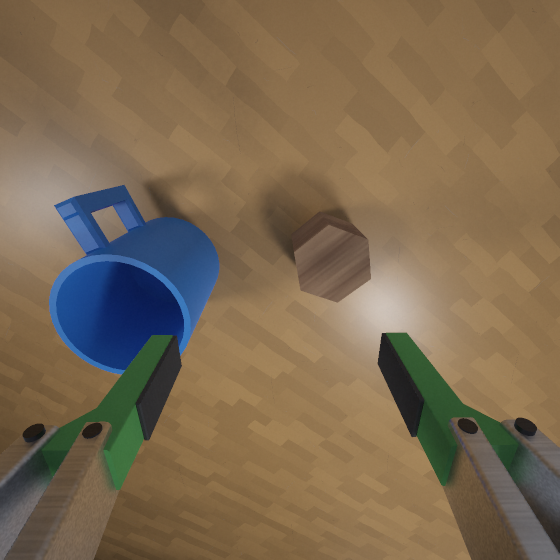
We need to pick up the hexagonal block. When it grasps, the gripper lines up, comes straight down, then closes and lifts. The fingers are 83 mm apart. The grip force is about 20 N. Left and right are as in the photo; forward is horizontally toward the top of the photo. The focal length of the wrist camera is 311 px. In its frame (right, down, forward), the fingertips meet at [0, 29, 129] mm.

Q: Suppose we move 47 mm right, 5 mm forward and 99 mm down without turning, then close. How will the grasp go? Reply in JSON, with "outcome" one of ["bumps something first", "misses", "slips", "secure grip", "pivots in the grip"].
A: {"outcome": "secure grip"}

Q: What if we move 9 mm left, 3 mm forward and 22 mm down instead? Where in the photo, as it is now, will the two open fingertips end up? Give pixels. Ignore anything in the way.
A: [173, 318] and [347, 316]

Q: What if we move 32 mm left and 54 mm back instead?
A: [127, 444] and [299, 442]
